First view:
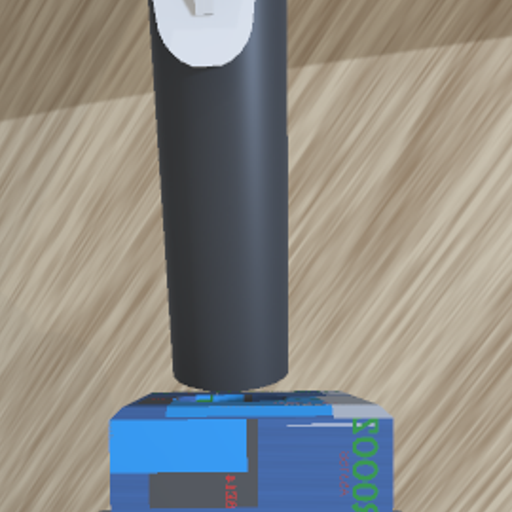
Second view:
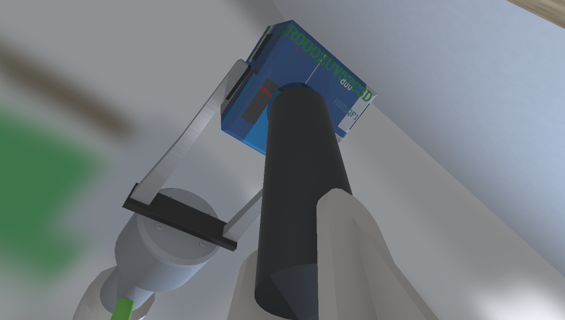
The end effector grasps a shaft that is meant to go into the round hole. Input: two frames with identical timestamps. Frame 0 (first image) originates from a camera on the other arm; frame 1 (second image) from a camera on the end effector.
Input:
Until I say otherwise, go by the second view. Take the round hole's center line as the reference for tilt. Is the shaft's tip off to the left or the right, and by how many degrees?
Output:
The right, 12°

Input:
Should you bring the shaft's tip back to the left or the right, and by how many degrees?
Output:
The left, 12°

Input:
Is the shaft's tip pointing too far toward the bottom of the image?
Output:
No
